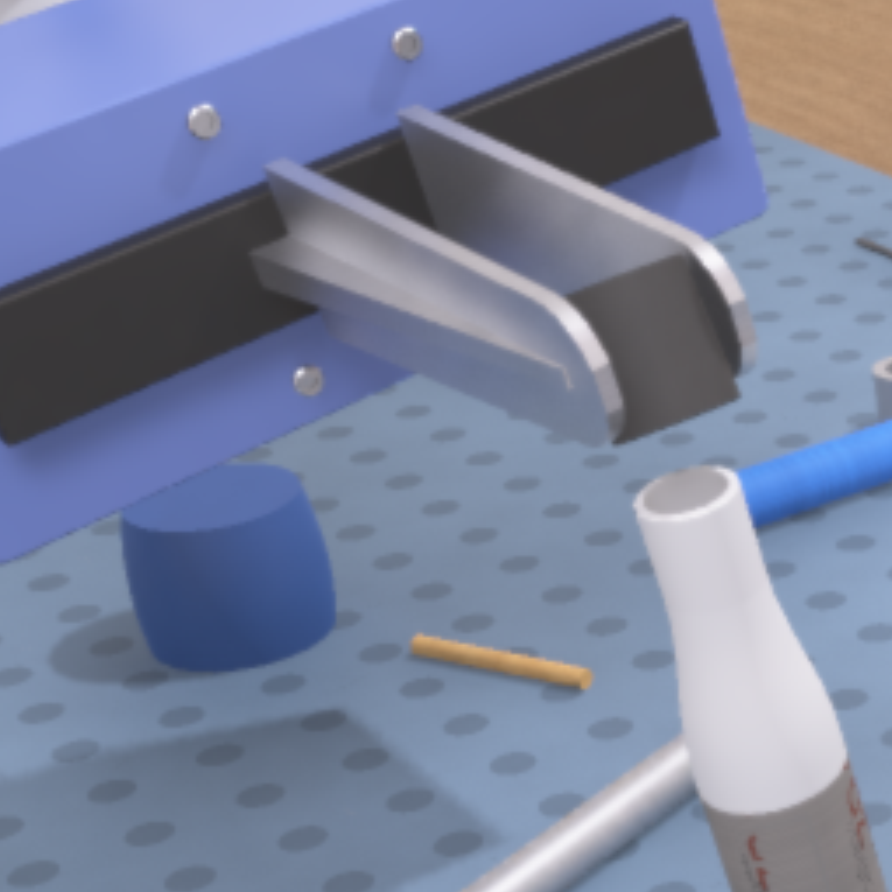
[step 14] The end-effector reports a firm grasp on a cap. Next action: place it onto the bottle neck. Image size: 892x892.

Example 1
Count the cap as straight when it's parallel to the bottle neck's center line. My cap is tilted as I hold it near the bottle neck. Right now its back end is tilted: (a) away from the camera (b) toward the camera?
a
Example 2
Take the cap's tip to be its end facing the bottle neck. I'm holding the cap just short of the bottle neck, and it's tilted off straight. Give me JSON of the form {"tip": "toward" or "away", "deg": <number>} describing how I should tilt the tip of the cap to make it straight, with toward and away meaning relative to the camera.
{"tip": "away", "deg": 23.9}
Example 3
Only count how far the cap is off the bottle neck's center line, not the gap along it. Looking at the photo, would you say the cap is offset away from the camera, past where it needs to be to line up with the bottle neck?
Yes
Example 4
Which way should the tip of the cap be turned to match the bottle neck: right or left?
Left
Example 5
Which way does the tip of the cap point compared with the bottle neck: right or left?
Right
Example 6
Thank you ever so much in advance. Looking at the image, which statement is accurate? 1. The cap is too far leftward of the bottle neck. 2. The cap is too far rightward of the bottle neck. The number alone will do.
2
